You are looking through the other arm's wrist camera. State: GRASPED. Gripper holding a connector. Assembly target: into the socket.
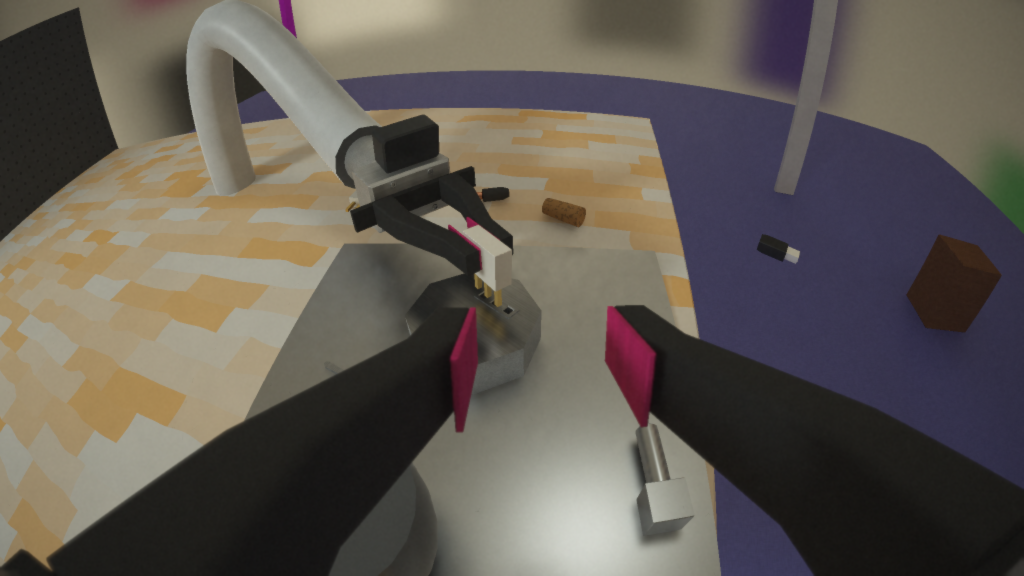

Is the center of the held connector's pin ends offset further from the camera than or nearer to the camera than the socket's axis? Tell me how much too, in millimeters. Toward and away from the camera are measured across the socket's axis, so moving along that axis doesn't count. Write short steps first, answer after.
Leading end at [488, 295], socket at [496, 302]
Gap along the axis ≈ 7.3 mm
Pushed straight in, it lands at [488, 303]
Its miss has a component of 0.6 px nearer to the camera
Scale that way ≈ 0.94 px/mm
Offset = 0.6 / 0.94 = 0.6 mm
So: Nearer, 0.6 mm

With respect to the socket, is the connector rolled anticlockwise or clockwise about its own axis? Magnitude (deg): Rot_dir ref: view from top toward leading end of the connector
Clockwise, 9°

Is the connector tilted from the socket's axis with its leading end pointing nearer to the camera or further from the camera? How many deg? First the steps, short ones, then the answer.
Leading end at [488, 295]
30 mm back along its center line: [486, 261]
If it were straight, that would be at [485, 261]
The difference has a component of 0.3 px further from the camera
At about 0.91 px/mm, that's 0.3 / 0.91 = 0.3 mm
Its top leans asin(0.3 / 30) = 1° that way, so its leading end points nearer to the camera
So: Nearer, 1°
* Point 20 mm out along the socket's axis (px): [494, 280]
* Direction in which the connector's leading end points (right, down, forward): [-0.01, 0.77, 0.64]
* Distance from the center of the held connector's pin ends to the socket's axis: 5.3 mm
